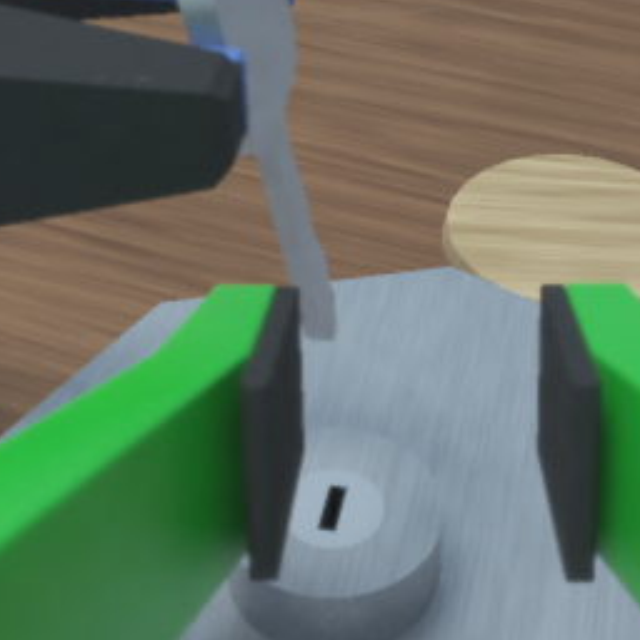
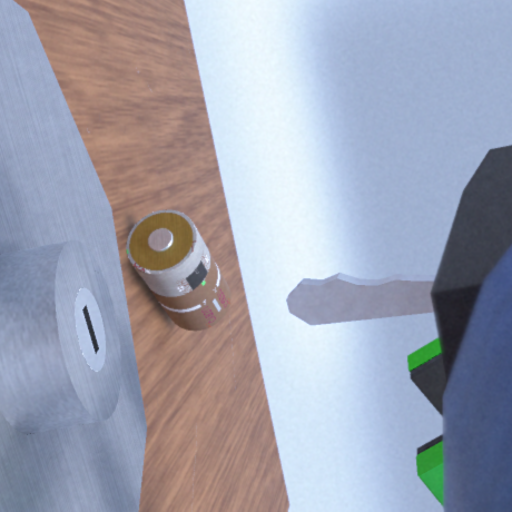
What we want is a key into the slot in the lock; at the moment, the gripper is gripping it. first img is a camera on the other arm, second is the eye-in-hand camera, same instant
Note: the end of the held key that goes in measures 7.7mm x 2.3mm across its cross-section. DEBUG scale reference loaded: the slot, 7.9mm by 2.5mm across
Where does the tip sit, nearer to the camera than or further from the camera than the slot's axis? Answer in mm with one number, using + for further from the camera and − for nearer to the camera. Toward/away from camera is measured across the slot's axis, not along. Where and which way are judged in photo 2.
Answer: 0.5
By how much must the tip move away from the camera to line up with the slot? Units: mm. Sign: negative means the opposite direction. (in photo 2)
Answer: -0.5
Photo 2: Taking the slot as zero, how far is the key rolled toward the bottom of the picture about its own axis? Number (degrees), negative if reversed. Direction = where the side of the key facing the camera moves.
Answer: 3
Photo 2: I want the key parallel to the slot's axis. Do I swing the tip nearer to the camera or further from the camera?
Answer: Nearer
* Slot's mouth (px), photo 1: [332, 508]
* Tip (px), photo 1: [325, 334]
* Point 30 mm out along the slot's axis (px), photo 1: [329, 340]
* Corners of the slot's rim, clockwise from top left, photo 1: [329, 484], [347, 487], [335, 532], [317, 529]
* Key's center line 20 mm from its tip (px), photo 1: [288, 193]
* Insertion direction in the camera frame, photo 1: [0.00, 0.74, 0.67]
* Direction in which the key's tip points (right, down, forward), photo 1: [0.18, 0.75, 0.64]
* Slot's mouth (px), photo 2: [90, 329]
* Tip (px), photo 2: [289, 303]
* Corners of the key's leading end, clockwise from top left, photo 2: [289, 293], [292, 306], [289, 312], [285, 299]
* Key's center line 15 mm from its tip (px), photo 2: [380, 292]
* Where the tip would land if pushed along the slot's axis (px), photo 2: [93, 339]
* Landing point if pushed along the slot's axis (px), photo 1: [329, 517]
